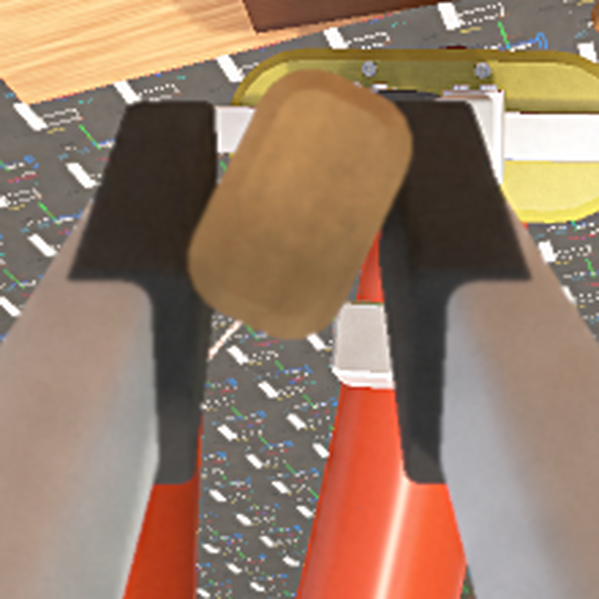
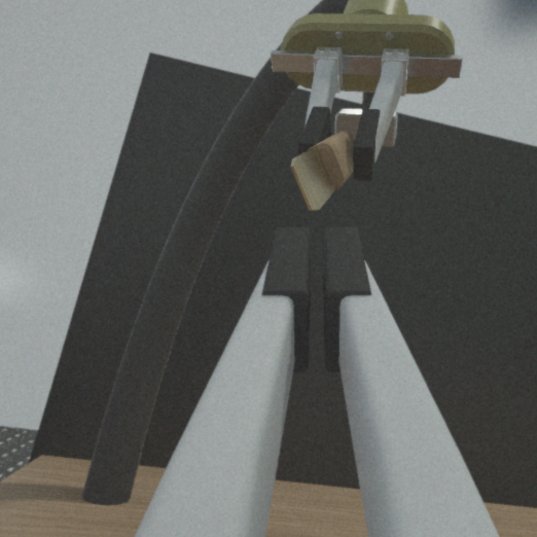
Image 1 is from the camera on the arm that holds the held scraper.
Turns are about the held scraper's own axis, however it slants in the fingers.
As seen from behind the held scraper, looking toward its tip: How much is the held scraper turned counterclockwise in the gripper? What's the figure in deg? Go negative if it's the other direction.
-25.6
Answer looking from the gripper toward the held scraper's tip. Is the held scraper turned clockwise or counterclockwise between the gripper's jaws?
clockwise
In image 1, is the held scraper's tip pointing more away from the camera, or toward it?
away
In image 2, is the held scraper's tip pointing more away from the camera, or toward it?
toward
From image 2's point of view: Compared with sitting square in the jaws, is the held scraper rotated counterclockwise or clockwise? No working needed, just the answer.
counterclockwise
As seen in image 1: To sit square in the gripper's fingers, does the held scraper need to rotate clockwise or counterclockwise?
counterclockwise
